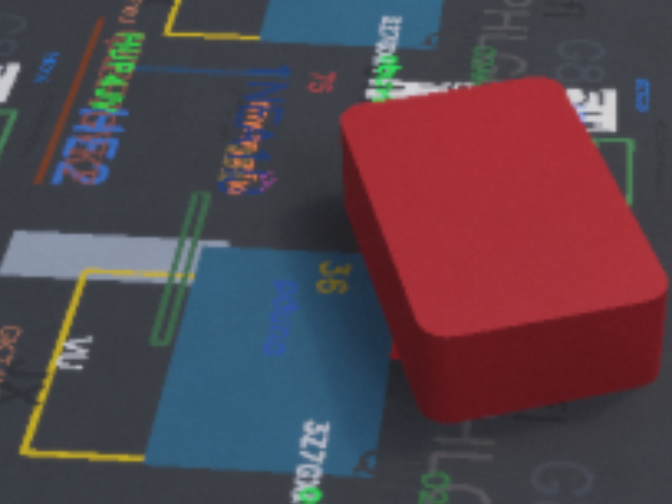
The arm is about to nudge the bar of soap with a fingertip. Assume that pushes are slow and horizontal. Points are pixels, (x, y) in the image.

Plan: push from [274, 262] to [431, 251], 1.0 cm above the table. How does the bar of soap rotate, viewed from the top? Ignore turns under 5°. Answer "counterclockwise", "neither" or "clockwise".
neither

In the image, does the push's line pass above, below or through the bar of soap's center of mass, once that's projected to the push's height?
Through it

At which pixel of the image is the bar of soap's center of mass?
[495, 239]

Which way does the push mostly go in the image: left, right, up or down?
right
